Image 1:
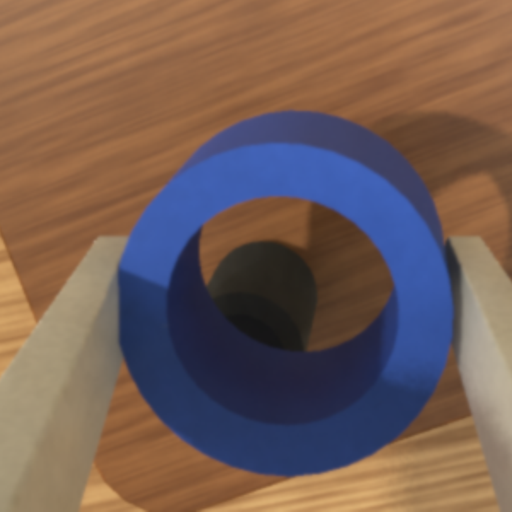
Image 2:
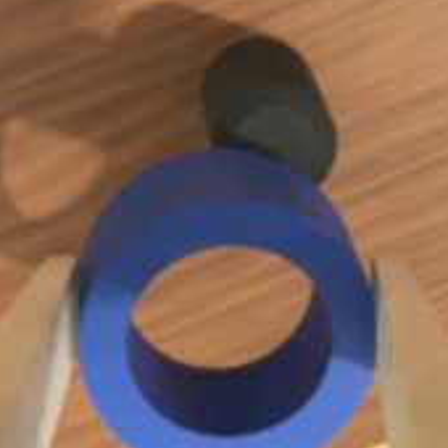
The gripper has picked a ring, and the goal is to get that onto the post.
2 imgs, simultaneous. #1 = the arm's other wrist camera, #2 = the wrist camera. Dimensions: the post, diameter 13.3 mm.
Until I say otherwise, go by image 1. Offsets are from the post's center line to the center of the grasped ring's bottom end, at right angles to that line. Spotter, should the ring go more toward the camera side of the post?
No

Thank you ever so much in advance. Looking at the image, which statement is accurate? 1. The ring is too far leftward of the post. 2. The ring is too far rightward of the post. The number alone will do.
2

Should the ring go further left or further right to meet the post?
left
